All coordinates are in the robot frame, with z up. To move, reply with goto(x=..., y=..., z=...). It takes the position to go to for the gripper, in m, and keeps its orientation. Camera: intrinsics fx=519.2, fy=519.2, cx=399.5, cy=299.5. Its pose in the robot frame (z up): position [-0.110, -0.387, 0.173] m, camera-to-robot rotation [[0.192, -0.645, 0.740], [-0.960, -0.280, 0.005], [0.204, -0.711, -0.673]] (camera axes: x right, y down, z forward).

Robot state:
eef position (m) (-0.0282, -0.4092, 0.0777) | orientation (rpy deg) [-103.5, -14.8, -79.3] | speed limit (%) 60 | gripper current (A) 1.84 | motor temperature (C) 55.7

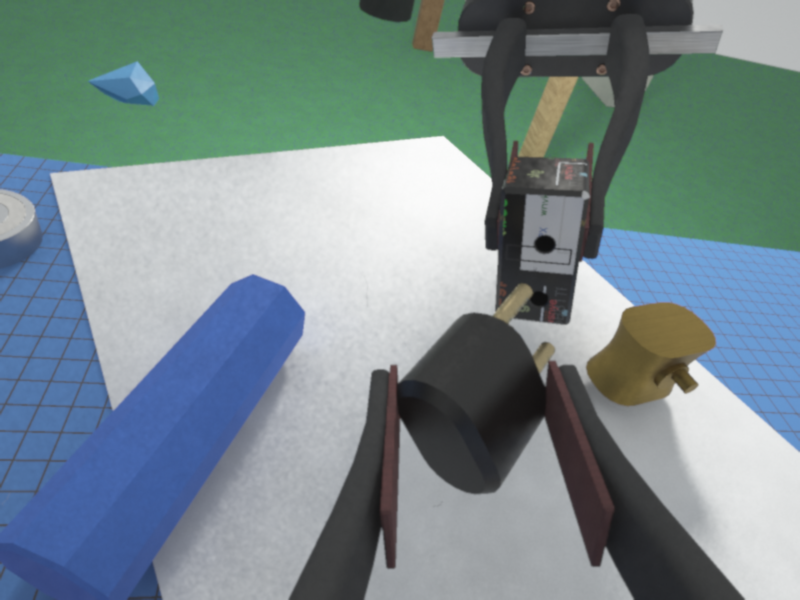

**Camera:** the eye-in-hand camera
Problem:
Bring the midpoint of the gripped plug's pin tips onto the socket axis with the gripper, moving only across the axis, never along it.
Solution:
goto(x=-0.0279, y=-0.4080, z=0.0804)

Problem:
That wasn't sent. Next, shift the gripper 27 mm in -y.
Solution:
goto(x=-0.0282, y=-0.4362, z=0.0777)
